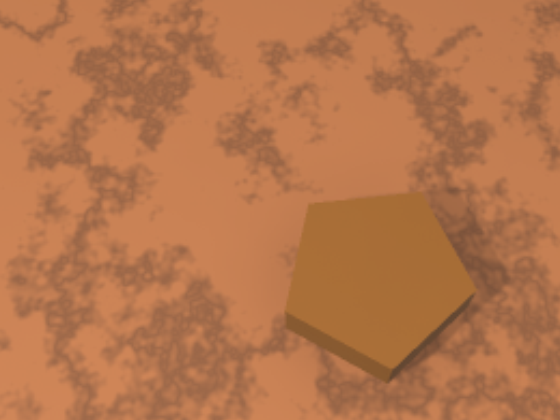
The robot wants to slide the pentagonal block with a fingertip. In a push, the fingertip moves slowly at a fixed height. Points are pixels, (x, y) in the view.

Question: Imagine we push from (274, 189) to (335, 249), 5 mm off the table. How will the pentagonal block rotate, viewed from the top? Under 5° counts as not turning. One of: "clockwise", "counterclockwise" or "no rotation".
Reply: no rotation
